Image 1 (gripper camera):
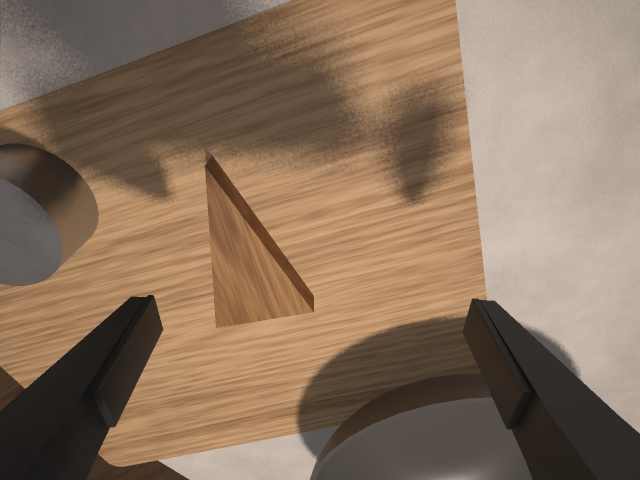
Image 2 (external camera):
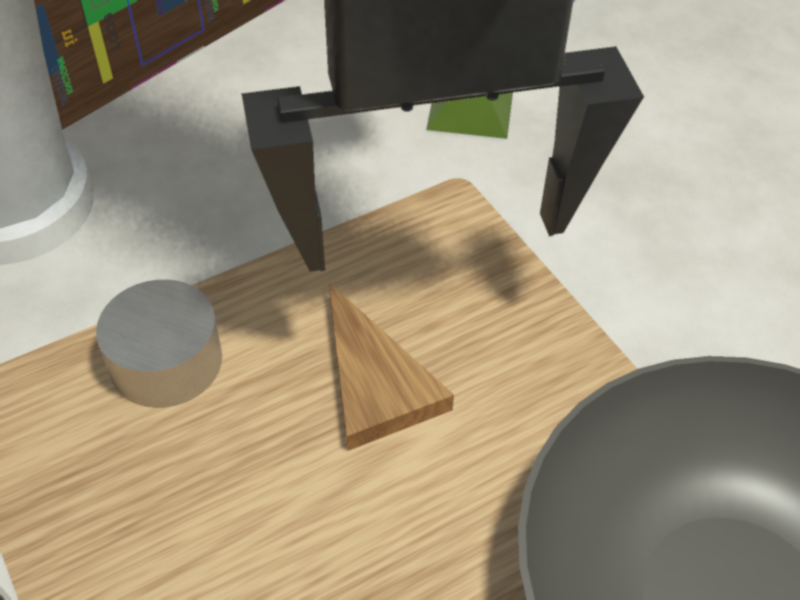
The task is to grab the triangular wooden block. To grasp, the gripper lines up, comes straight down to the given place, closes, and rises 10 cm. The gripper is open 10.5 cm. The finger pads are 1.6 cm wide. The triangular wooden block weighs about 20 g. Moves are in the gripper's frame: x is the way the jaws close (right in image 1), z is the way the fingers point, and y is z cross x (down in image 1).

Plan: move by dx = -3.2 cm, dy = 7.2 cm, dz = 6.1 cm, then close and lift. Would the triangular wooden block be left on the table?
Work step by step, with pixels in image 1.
Open fingertips: [168, 333] and [349, 335]
Their height above the table: 0.7 cm
Way in: clear.
Between the pads: nothing. They close 0.3 cm to the side of it.
Answer: Yes.

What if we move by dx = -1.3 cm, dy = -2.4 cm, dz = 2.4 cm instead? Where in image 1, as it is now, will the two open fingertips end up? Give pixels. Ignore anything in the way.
[134, 217] and [423, 221]

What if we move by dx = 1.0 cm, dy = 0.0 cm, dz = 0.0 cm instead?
[188, 312] and [495, 315]

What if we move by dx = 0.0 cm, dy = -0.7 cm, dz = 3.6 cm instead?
[187, 240] and [440, 243]

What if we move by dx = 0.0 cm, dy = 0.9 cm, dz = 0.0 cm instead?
[165, 331] and [461, 334]

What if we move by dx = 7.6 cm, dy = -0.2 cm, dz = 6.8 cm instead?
[362, 217] and [571, 219]

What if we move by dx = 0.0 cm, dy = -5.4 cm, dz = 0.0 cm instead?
[119, 159] and [511, 165]

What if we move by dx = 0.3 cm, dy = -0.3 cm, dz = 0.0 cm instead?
[167, 305] and [478, 308]
